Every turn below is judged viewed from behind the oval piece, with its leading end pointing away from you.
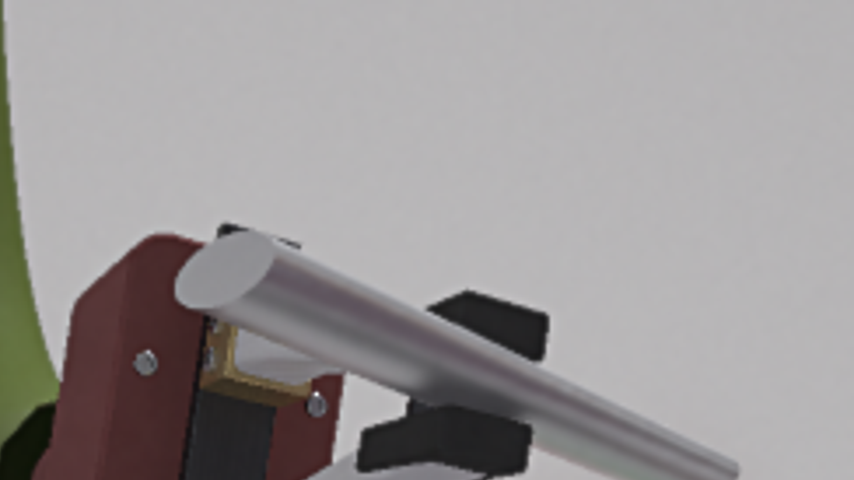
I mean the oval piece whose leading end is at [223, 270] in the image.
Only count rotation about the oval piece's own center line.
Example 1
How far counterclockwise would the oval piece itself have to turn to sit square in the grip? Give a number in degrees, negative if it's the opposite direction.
6
